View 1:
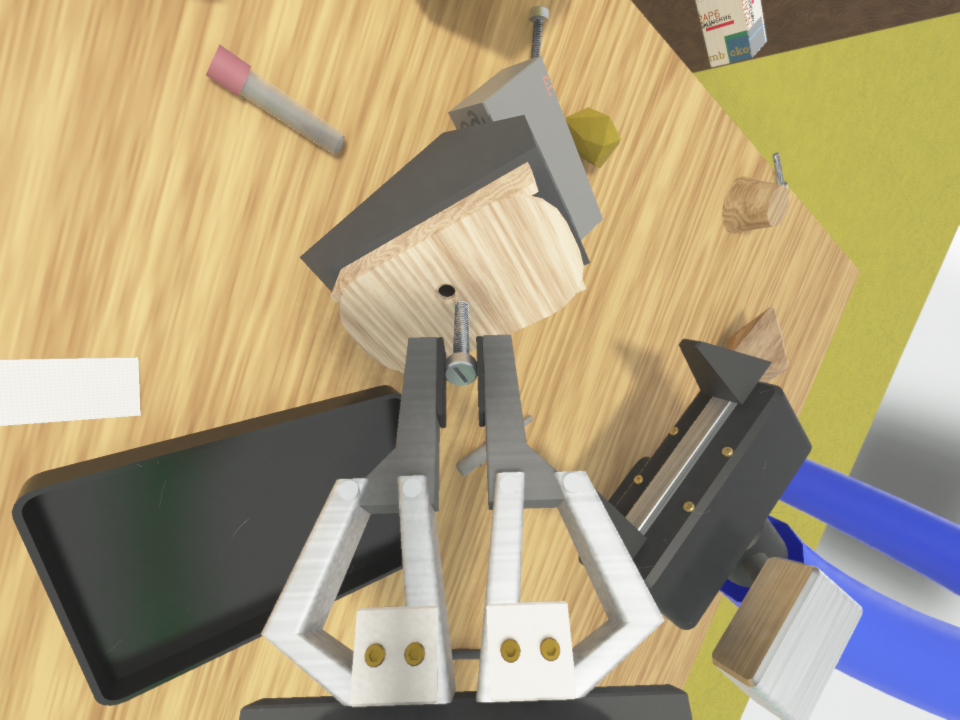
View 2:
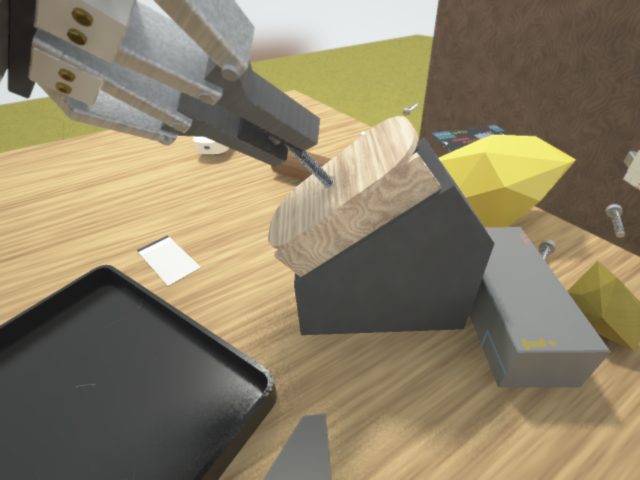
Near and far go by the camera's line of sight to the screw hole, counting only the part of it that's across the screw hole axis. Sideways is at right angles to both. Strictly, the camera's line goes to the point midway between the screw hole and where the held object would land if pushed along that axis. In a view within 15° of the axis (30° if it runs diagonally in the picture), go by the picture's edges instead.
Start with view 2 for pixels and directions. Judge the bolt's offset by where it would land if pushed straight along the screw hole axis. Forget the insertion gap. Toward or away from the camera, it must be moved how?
Away from the camera
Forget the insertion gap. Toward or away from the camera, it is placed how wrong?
Too much toward the camera
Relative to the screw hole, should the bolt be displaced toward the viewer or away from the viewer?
Away from the viewer
